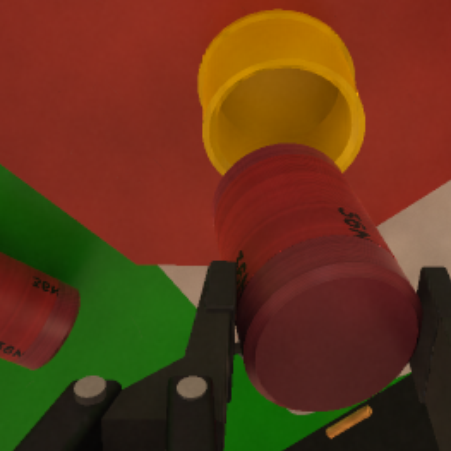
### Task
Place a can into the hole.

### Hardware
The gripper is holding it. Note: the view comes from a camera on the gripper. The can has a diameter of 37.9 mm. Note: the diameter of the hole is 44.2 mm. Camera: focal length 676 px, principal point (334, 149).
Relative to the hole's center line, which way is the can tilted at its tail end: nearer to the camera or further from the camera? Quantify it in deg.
nearer, 8°
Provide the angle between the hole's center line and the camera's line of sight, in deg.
33°
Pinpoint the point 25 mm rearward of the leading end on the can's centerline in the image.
(300, 252)
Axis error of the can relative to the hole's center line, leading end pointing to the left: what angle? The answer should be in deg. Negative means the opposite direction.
8
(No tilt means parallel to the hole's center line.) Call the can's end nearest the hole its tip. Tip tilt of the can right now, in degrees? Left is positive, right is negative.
+8°
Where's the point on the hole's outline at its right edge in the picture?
(352, 122)
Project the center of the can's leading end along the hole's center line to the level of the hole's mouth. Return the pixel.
(270, 132)
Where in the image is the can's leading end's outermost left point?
(219, 215)
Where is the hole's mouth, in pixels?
(285, 132)
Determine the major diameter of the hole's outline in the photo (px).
138 px
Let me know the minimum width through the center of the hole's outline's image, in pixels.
115 px
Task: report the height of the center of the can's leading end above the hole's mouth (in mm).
36.1 mm
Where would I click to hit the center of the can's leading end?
(280, 202)
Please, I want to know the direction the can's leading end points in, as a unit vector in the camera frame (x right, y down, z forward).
[-0.27, -0.42, 0.87]
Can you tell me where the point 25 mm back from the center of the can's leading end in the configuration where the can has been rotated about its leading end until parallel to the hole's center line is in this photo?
(288, 265)
